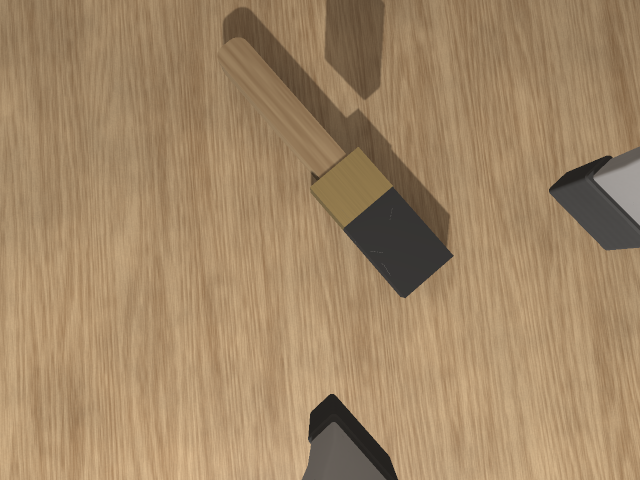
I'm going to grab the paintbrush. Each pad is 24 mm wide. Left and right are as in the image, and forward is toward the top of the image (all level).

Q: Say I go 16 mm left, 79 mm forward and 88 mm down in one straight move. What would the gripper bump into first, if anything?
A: The table
